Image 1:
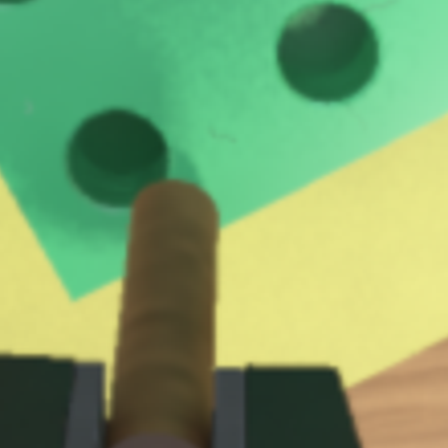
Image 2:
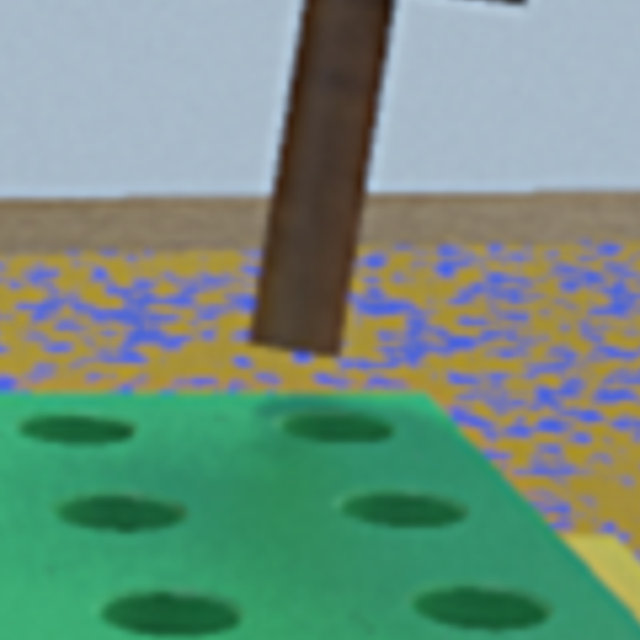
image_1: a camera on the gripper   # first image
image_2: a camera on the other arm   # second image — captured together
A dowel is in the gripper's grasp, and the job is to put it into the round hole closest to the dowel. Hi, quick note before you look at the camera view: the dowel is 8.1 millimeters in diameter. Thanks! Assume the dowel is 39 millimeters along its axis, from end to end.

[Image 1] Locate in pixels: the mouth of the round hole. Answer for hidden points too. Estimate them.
[118, 160]
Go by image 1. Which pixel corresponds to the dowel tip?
[174, 218]
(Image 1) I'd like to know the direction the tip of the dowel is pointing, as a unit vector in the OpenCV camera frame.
[0.00, -0.28, 0.96]
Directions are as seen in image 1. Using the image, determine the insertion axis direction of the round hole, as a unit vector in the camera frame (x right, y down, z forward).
[-0.04, -0.05, 1.00]
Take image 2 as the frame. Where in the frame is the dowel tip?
[293, 350]
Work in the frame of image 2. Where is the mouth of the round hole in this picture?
[336, 425]
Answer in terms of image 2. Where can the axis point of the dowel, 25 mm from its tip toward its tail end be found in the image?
[340, 61]
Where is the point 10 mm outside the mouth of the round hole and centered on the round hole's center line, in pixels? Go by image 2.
[344, 309]
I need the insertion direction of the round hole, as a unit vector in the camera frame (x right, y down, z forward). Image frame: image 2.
[-0.07, 0.99, 0.15]
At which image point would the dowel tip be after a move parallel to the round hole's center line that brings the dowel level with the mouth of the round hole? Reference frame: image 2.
[290, 405]
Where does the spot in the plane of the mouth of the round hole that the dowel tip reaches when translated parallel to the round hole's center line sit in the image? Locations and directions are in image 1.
[174, 204]
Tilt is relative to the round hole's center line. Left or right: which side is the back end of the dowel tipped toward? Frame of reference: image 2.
Right
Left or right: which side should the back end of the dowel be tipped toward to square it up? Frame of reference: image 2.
Left
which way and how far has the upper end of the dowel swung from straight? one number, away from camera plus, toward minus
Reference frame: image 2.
+12°
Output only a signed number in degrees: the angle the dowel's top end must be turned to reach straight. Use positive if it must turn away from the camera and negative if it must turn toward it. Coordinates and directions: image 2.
-12
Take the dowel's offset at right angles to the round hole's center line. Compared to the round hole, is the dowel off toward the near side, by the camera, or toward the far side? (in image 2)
Toward the far side, 5 mm.
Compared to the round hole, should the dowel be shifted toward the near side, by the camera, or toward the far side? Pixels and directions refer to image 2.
Toward the near side, 5 mm.
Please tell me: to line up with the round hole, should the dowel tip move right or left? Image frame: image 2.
right
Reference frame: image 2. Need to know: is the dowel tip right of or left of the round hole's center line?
left
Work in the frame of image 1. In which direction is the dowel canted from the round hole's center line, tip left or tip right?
right
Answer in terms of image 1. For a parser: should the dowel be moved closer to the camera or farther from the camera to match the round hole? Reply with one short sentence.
It should be moved closer to the camera.
